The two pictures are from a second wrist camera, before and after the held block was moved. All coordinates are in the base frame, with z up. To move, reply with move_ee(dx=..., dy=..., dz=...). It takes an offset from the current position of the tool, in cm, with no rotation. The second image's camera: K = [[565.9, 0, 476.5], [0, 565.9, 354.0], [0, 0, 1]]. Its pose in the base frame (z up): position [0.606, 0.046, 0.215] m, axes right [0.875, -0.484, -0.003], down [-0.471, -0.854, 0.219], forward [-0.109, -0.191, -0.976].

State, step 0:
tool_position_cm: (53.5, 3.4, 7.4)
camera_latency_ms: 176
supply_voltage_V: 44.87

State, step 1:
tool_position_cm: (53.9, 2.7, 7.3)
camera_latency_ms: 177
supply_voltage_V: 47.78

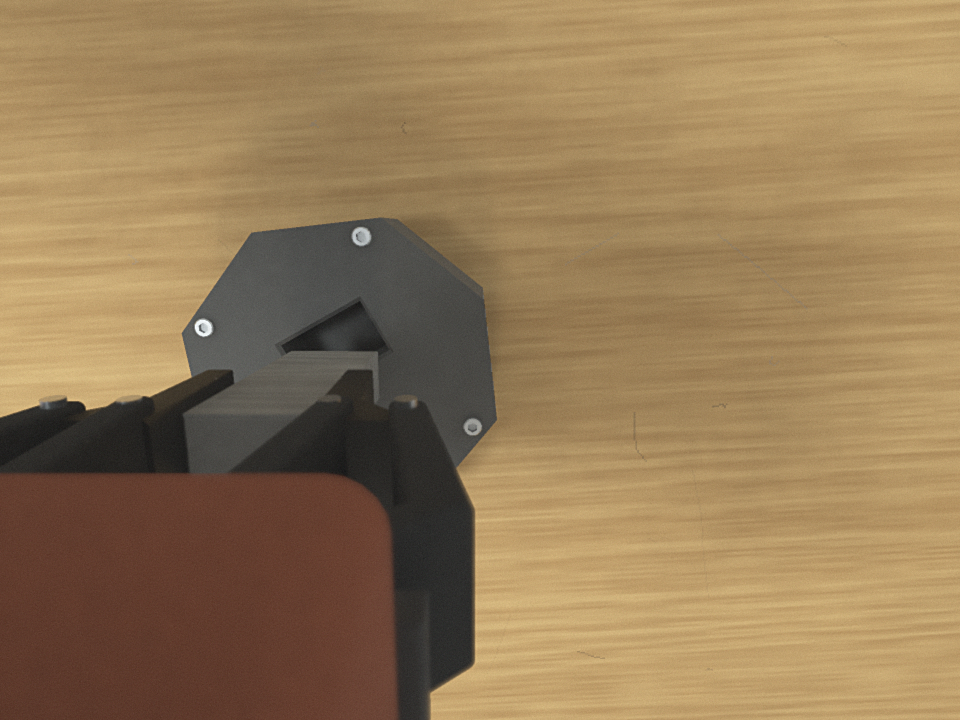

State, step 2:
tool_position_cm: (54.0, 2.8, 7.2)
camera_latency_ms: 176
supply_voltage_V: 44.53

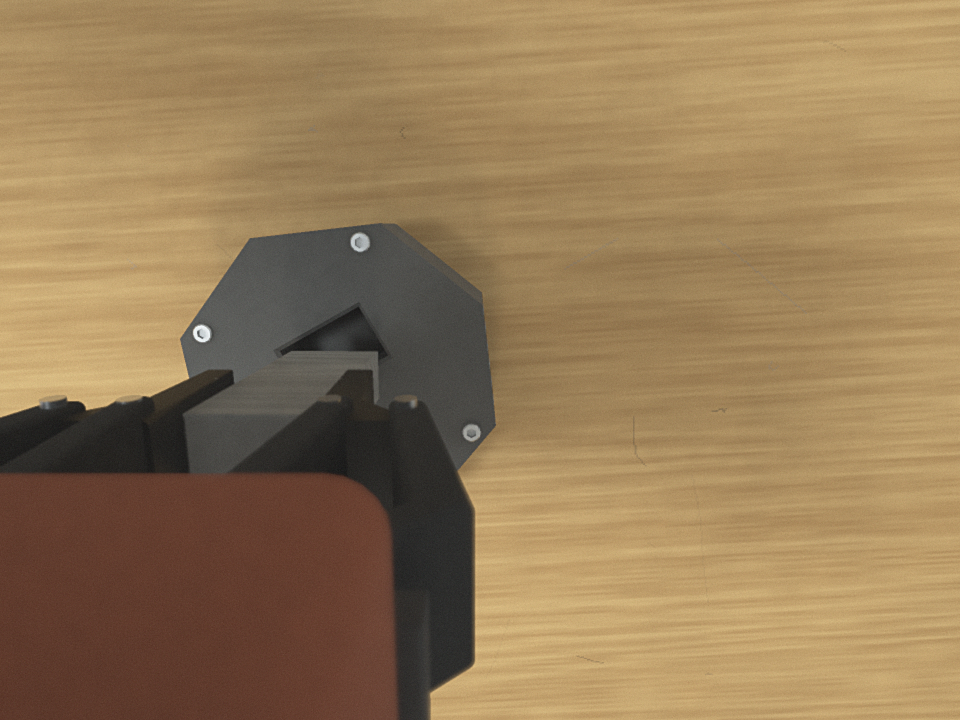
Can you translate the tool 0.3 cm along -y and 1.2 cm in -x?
move_ee(dx=-1.2, dy=-0.3, dz=0.0)
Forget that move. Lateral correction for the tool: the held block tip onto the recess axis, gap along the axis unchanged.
move_ee(dx=0.0, dy=0.6, dz=0.0)
